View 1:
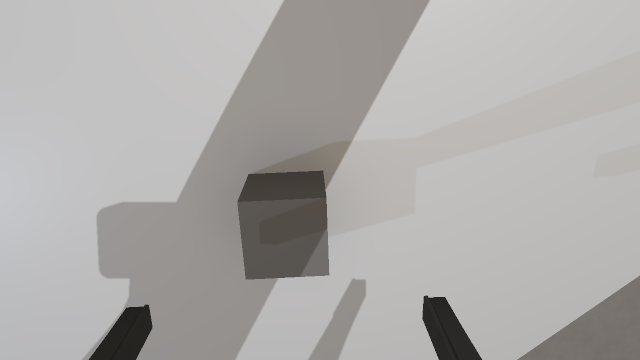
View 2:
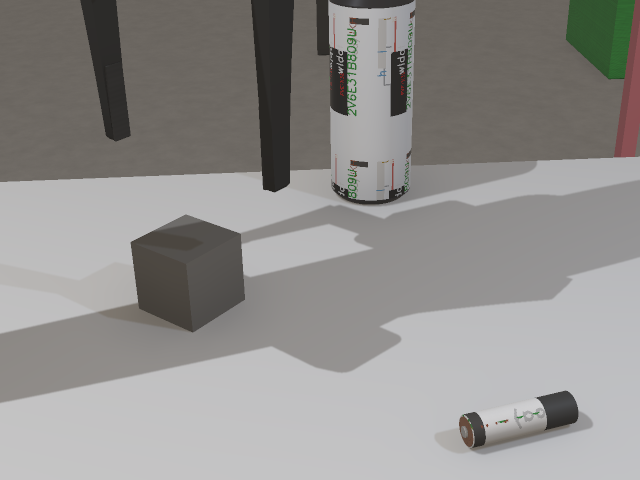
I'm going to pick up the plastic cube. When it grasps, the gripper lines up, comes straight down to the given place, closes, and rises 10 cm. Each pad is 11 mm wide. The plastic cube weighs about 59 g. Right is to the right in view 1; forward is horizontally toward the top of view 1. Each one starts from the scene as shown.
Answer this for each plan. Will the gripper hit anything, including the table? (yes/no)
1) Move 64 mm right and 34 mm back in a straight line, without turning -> no
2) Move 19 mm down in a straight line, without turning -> no
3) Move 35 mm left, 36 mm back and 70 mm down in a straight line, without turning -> no
